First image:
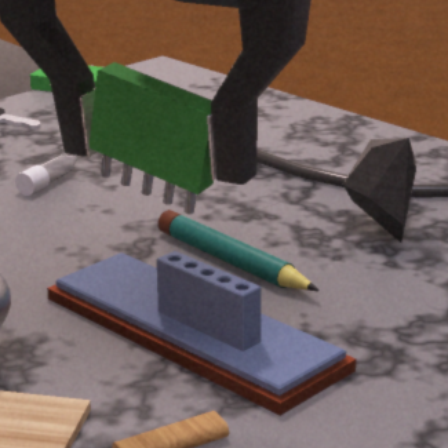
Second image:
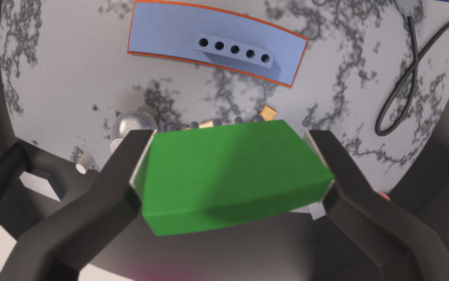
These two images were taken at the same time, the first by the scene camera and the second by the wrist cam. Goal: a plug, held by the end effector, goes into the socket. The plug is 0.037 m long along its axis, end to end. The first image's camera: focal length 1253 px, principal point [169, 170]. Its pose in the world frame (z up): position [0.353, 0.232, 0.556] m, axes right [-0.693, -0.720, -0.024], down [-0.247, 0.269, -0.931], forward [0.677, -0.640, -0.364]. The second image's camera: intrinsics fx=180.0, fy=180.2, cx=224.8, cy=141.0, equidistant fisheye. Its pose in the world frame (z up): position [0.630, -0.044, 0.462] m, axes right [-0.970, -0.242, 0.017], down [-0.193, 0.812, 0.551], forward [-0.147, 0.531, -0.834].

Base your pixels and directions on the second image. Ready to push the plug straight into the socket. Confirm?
No. Tilt the plug's tail end 12 degrees left, pivoting on its leading end. Roll it 14 degrees clockwise, as seen from its tail end. Move the plug 8.6 mm right and 22.6 mm toward the top of the picture. Then slide it straight in.
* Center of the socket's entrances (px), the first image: [207, 271]
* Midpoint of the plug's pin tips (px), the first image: [146, 193]
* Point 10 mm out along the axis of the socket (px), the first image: [207, 245]
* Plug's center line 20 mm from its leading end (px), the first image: [154, 137]
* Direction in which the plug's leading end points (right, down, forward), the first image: [-0.13, 0.87, 0.48]
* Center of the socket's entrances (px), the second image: [235, 50]
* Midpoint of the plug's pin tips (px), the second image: [216, 122]
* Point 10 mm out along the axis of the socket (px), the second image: [236, 51]
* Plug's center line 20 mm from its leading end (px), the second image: [230, 158]
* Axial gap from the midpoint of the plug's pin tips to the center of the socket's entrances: 35.3 mm
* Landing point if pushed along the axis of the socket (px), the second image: [218, 92]
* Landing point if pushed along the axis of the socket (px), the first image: [149, 292]
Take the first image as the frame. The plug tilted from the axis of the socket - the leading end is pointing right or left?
Left
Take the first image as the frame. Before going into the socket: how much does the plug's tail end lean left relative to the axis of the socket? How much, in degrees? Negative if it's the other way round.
-9
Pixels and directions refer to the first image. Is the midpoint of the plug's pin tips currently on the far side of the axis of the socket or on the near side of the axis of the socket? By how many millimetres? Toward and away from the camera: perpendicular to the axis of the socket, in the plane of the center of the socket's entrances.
14.5 mm to the near side
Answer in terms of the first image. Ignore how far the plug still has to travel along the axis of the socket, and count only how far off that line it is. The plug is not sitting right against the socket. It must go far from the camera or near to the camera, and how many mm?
Far from the camera, by 14.5 mm.
